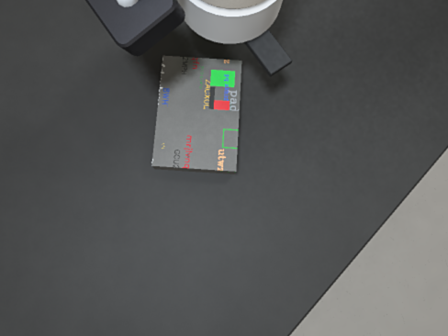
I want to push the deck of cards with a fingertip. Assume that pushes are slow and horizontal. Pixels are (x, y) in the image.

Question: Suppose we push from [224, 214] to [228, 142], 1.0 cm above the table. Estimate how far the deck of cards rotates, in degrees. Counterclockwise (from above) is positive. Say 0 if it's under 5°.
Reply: 19
